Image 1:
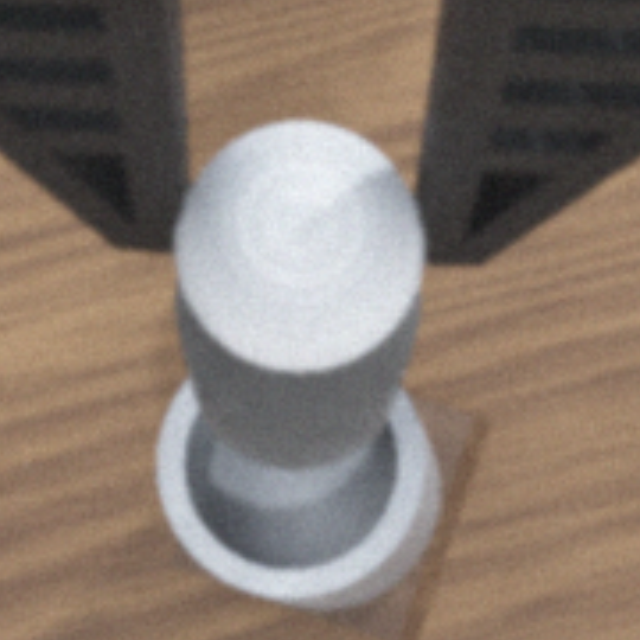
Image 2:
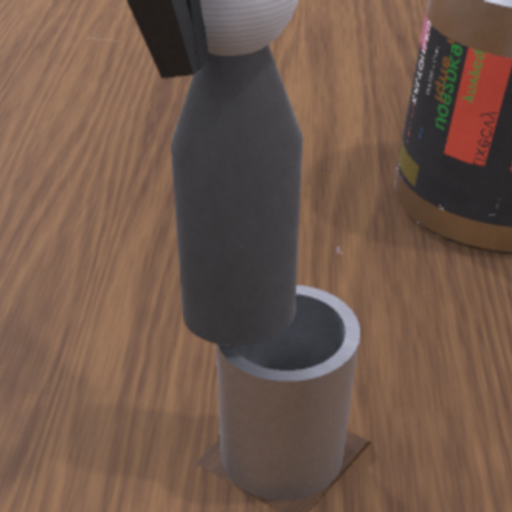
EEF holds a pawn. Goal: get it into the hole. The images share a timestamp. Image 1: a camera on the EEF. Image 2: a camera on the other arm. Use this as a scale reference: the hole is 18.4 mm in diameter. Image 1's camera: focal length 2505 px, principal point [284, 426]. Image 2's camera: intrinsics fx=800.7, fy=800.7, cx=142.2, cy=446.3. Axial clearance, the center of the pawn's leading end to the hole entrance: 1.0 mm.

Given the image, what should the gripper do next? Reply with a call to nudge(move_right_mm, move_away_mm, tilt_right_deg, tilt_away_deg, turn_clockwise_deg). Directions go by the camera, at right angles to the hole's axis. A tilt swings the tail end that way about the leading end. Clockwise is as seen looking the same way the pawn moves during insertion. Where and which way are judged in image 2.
nudge(7.8, -2.7, 0, -6, 0)
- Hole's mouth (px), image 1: [290, 463]
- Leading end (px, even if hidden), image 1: [295, 365]
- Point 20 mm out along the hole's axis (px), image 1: [264, 439]
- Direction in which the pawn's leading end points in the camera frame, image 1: [0.00, 0.14, 0.99]
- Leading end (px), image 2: [238, 314]
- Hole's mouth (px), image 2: [286, 330]
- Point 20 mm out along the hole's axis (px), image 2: [291, 224]
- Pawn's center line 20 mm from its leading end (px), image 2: [236, 200]
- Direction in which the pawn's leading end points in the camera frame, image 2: [0.09, 0.72, 0.69]
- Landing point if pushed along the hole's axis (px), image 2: [238, 319]
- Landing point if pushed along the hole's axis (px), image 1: [296, 366]
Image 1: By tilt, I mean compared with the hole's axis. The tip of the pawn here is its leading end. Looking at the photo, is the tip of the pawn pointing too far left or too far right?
It's pointing too far left.
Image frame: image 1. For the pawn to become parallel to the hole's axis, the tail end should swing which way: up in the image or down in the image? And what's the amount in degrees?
2° down
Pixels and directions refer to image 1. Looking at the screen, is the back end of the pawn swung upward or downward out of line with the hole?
upward
